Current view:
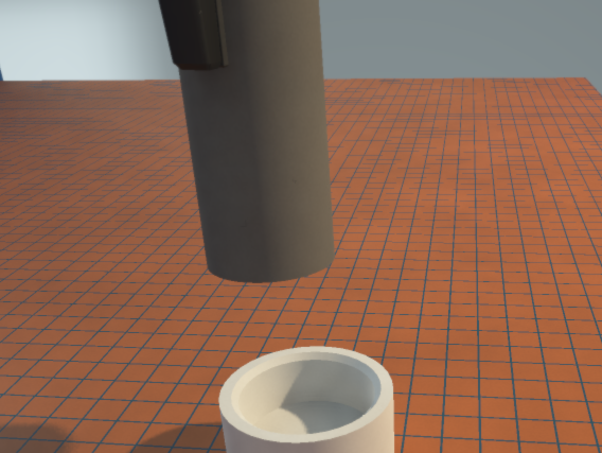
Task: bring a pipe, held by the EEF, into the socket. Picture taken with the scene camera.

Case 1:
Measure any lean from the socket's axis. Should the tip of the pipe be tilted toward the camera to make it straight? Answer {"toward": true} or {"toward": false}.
{"toward": false}
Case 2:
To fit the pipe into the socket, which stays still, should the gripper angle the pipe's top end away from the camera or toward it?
Angle the top end 2.5 degrees toward the camera.
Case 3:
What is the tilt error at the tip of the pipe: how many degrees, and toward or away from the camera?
2.5° toward the camera
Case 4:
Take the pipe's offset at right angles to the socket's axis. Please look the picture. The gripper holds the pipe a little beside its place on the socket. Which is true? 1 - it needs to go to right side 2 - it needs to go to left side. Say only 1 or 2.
1
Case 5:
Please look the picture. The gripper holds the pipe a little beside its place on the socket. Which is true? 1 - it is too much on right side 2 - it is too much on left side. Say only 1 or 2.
2
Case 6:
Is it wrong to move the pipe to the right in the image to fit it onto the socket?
No
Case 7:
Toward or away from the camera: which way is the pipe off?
Away from the camera
